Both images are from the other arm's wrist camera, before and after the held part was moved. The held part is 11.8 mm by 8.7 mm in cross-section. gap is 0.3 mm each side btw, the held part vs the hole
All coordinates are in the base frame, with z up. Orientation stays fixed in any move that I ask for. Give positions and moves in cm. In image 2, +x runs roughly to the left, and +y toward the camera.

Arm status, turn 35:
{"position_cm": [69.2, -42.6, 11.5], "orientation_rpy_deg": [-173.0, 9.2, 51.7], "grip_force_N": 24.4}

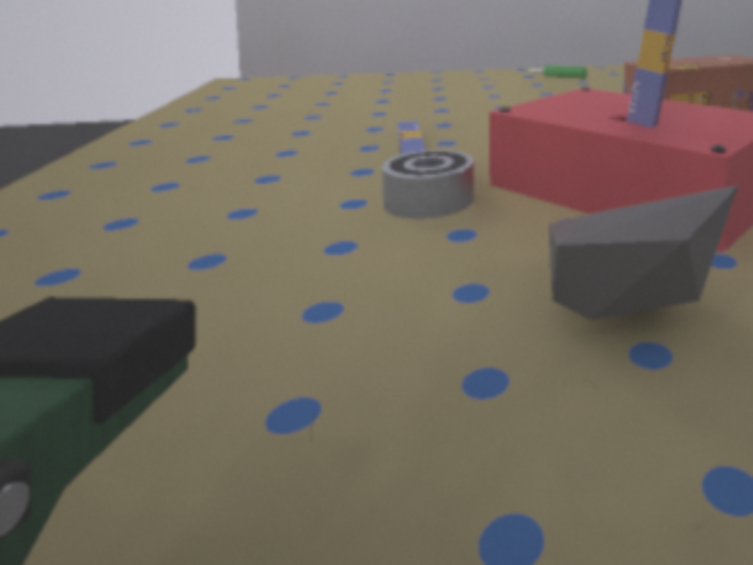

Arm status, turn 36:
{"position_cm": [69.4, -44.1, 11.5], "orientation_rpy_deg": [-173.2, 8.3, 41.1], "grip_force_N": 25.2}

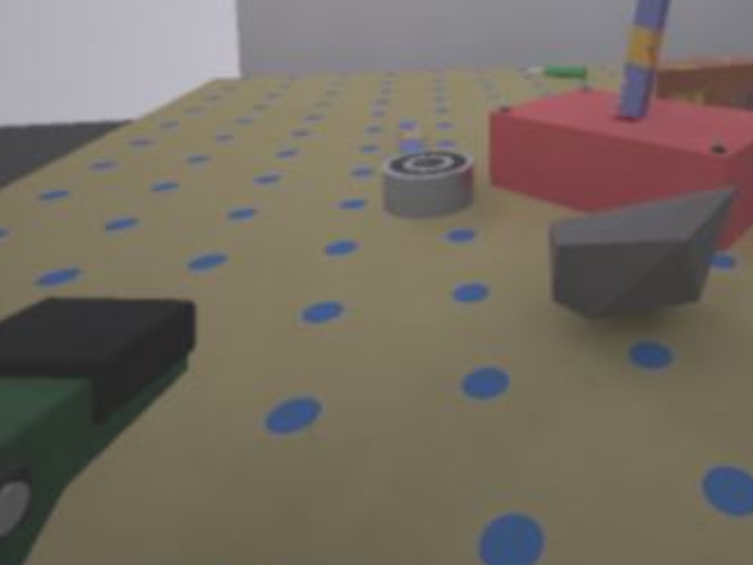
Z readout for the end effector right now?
11.5 cm
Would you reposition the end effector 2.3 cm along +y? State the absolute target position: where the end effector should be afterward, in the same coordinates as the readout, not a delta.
[69.4, -41.8, 11.5]
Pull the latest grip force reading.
25.2 N
